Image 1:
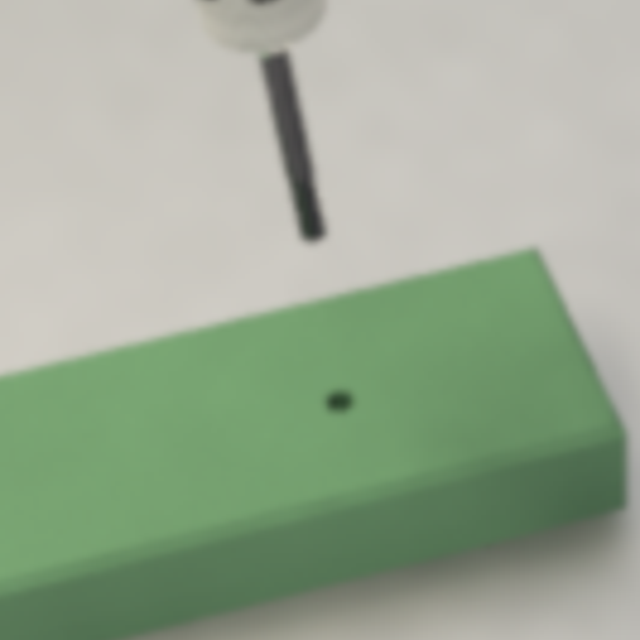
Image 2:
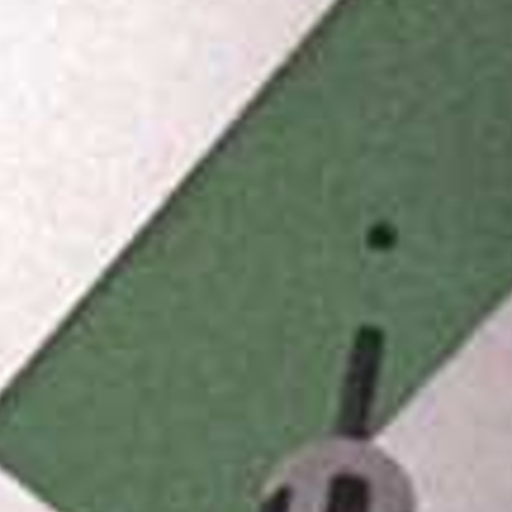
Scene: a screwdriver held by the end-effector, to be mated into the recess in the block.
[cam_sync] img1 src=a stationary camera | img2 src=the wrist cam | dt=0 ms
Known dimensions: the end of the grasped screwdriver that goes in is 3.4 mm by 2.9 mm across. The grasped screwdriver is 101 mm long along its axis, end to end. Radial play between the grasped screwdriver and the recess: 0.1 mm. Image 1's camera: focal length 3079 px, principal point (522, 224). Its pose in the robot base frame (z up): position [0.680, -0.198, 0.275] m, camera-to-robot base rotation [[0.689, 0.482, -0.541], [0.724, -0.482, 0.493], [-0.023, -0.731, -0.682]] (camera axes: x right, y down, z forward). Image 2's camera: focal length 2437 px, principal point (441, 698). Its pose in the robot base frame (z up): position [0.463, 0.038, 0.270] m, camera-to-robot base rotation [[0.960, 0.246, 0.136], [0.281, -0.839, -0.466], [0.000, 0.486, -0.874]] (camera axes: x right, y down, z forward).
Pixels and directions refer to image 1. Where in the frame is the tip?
(313, 234)

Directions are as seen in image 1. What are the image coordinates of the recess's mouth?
(339, 401)

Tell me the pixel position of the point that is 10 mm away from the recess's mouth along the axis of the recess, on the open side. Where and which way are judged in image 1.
(334, 341)

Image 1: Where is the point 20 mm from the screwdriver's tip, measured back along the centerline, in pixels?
(285, 104)

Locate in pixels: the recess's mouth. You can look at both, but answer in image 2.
(381, 237)

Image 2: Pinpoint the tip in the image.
(368, 337)

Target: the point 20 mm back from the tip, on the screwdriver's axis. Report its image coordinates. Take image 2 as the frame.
(353, 432)

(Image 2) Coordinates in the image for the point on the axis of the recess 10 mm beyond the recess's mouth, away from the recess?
(379, 268)

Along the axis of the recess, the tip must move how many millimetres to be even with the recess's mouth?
27 mm

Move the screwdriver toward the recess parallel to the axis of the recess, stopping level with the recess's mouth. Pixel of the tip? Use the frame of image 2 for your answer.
(375, 246)

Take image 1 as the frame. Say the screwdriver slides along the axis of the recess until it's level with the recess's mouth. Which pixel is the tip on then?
(329, 405)

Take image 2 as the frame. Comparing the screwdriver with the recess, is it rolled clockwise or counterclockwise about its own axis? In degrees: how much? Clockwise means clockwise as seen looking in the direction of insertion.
Can't tell exactly from this view: somewhere between 25° clockwise and 12° counterclockwise. I'd look again from closer, or from another side.

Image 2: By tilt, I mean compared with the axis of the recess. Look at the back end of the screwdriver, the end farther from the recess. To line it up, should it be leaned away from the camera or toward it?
Toward it

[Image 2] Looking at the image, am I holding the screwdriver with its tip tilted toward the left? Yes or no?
No

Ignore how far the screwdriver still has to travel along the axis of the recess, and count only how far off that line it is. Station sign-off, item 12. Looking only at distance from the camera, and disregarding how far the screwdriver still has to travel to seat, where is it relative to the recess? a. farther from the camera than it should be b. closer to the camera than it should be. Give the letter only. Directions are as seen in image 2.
a

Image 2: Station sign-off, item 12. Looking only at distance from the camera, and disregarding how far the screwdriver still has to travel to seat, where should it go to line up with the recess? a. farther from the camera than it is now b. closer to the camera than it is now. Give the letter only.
b
